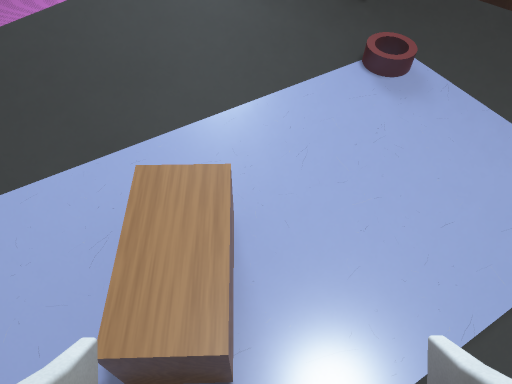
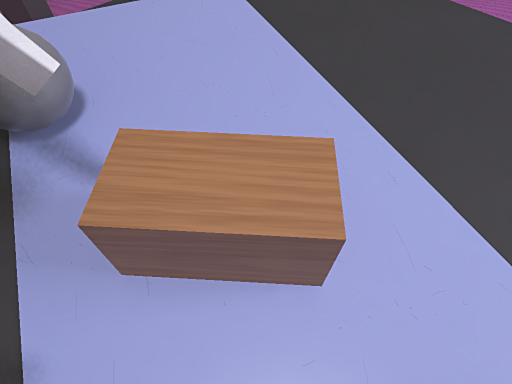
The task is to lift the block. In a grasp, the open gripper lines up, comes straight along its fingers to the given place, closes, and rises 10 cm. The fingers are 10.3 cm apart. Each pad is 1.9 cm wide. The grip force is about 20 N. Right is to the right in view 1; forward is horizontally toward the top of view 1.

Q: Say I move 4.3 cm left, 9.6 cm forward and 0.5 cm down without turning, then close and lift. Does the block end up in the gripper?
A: No

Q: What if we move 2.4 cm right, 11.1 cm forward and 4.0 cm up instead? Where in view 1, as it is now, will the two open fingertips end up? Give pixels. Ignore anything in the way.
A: (196, 51) and (447, 52)

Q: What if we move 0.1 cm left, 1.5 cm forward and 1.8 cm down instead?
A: (120, 336) and (394, 335)

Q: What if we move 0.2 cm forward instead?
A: (99, 361) and (425, 359)

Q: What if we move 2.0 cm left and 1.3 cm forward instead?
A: (47, 323) and (356, 322)

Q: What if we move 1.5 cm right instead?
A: (145, 367) and (474, 365)
